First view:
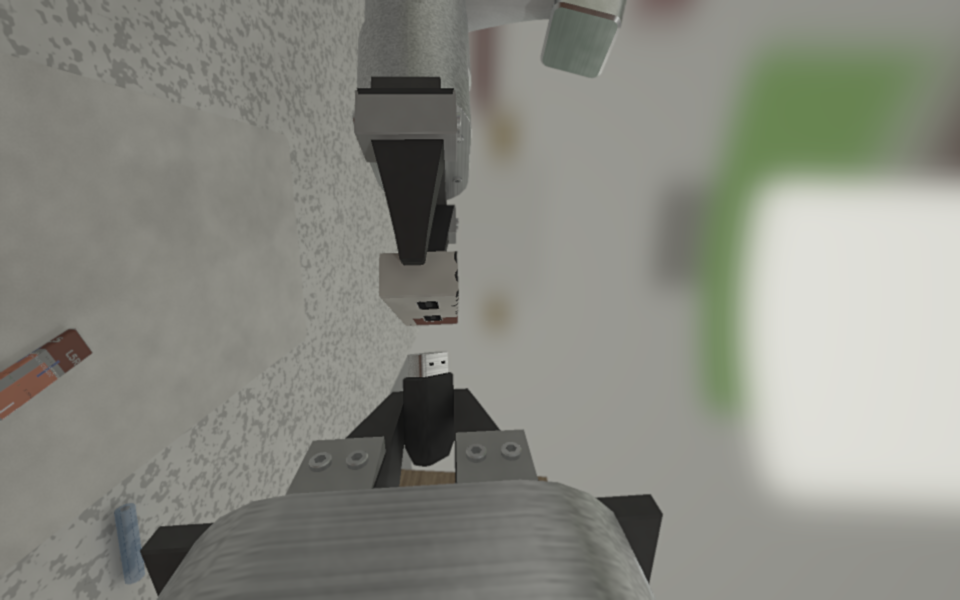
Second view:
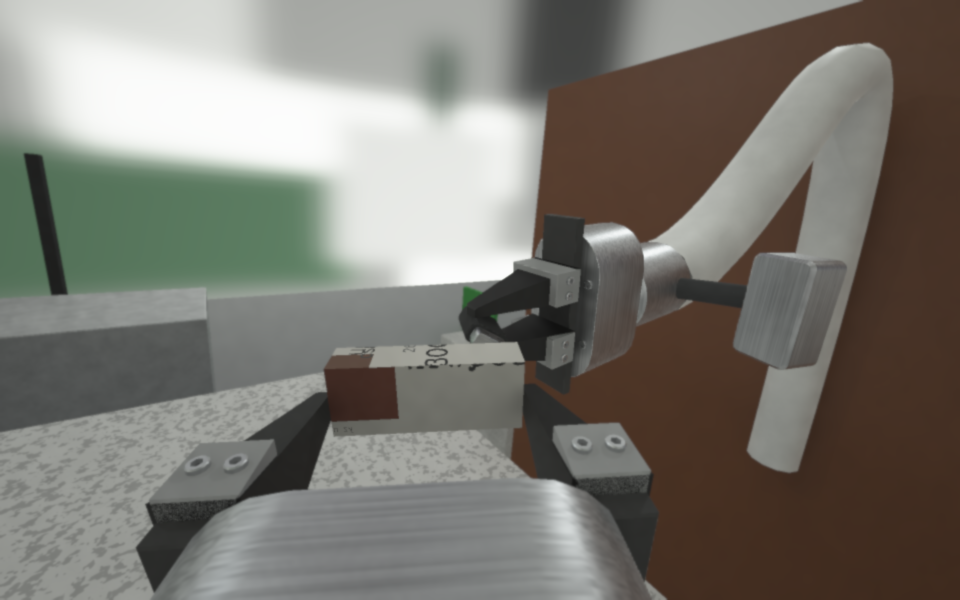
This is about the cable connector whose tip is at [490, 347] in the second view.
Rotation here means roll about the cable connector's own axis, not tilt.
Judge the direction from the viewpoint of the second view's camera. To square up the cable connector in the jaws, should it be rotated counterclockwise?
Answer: Yes

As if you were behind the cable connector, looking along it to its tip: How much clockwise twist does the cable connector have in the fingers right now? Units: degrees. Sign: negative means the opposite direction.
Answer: -31.8

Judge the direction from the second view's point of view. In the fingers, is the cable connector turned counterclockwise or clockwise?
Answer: Clockwise
